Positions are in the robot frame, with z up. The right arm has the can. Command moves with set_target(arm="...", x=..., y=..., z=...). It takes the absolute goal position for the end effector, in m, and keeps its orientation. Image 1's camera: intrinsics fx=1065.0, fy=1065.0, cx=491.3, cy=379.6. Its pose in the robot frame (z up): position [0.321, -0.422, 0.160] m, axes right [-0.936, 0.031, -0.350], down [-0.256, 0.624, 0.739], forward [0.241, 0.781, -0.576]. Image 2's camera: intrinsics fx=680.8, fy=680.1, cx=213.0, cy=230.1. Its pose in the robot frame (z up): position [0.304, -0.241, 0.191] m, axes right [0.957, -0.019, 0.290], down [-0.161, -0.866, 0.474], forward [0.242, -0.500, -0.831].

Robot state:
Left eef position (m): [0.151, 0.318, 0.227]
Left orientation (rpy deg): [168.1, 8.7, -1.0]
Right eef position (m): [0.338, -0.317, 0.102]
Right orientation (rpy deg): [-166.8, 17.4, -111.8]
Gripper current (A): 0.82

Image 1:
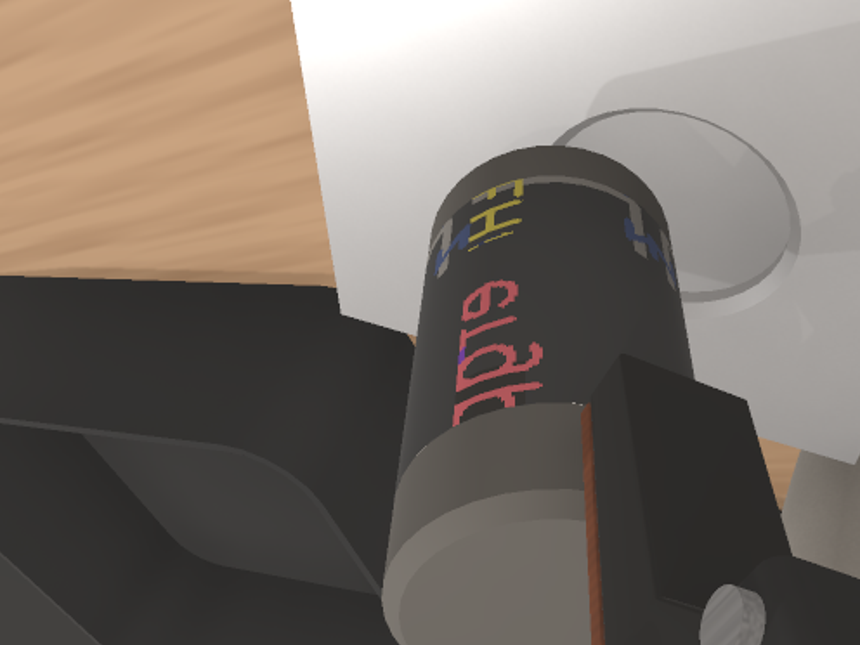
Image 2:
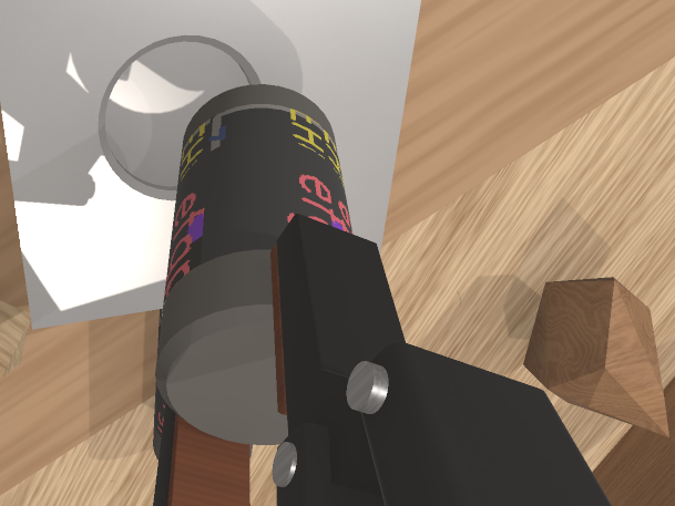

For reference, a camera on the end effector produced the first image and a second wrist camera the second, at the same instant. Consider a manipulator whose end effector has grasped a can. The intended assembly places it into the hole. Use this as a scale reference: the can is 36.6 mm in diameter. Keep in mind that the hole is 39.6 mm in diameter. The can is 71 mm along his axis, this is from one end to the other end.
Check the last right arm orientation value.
[-166.8, 17.4, -111.8]

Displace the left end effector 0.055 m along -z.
set_target(arm="left", x=0.151, y=0.318, z=0.172)

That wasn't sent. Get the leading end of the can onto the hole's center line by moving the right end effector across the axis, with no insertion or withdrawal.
set_target(arm="right", x=0.324, y=-0.314, z=0.102)
